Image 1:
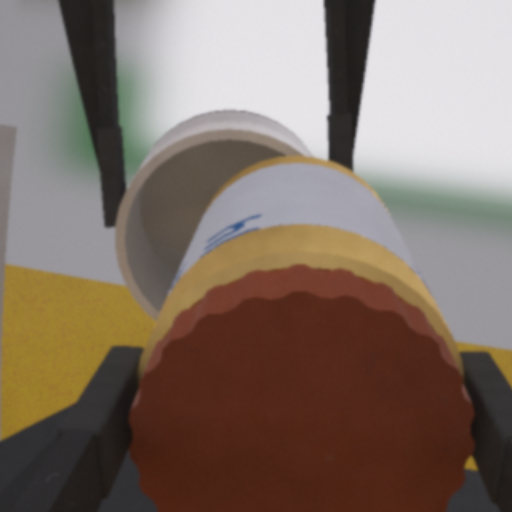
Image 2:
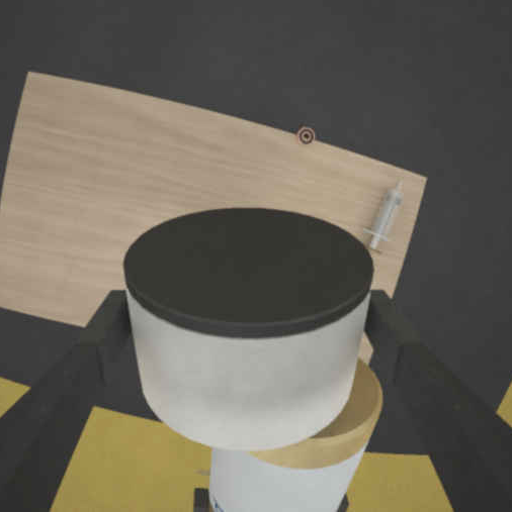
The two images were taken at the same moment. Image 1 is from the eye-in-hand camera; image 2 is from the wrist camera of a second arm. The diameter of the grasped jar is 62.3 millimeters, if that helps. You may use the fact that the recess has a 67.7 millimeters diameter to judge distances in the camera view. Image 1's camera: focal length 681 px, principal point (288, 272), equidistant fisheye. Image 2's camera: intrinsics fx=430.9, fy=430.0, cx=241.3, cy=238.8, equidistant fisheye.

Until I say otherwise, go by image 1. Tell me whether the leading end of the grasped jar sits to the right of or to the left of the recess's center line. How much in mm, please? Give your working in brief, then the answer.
Leading end at (296, 252), recess at (229, 243)
Gap along the axis ≈ 7.7 mm
Pushed straight in, it lands at (294, 245)
Its miss has a component of 63.8 px right
Scale that way ≈ 3.12 px/mm
Offset = 63.8 / 3.12 = 20.4 mm
Answer: Right, 20.4 mm
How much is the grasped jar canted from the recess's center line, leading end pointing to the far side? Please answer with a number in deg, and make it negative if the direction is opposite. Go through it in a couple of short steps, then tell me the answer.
Leading end at (296, 252)
50 mm back along its center line: (298, 317)
If it were straight, that would be at (315, 321)
The difference has a component of 6.1 px to the near side
At about 3.69 px/mm, that's 6.1 / 3.69 = 1.7 mm
Its back end leans asin(1.7 / 50) = 2° that way, so its leading end points to the far side
Answer: 2
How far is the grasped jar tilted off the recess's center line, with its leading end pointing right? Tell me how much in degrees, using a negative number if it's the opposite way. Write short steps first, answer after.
Leading end at (296, 252)
50 mm back along its center line: (298, 317)
If it were straight, that would be at (315, 321)
The difference has a component of 16.4 px left
At about 4.1 px/mm, that's 16.4 / 4.1 = 4.0 mm
Its back end leans asin(4.0 / 50) = 5° that way, so its leading end points right
Answer: 5
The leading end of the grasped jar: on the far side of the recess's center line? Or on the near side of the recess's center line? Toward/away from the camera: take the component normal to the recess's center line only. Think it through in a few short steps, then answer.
Image 1: leading end at (296, 252), recess at (229, 243)
Image 2: leading end at (302, 379), recess at (246, 367)
Let g be the gap along the axis, d the offset away from image 1's camera, and s the offset to the right in image 1
s ≈ 20.5 mm
In image 1 it looks 2.9 mm out along the axis: 0.32 g + 0.94 d - 0.14 s = 2.9
In image 2 it looks 4.3 mm out along the axis: 0.74 g - 0.67 d + 0.04 s = 4.3
Solving: g = 7.8 mm, d = 3.5 mm
Answer: Far side
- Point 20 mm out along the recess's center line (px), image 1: (229, 265)
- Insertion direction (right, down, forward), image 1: [-0.08, -0.36, 0.93]
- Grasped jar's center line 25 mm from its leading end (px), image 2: (291, 424)
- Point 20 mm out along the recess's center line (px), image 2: (246, 405)
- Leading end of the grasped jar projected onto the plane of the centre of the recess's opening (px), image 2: (304, 364)
